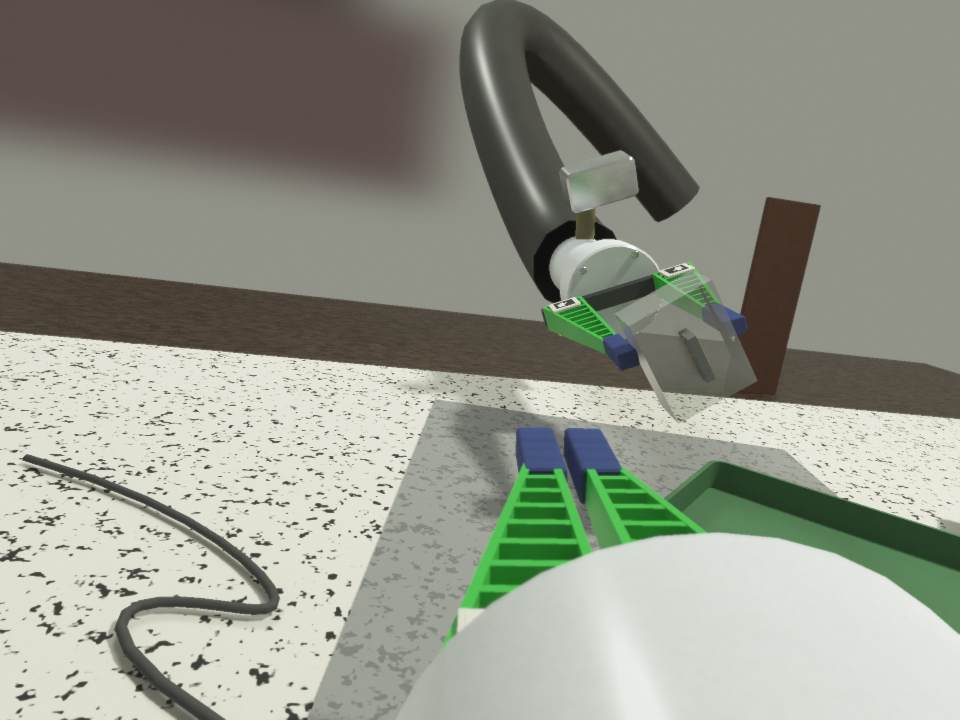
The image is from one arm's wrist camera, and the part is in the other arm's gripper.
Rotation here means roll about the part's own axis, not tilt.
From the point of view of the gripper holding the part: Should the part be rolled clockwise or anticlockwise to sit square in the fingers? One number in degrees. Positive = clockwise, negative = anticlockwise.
-13.0
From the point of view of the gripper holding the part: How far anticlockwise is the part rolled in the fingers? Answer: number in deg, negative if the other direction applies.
-13.0
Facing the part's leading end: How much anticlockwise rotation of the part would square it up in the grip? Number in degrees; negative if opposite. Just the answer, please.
-13.0
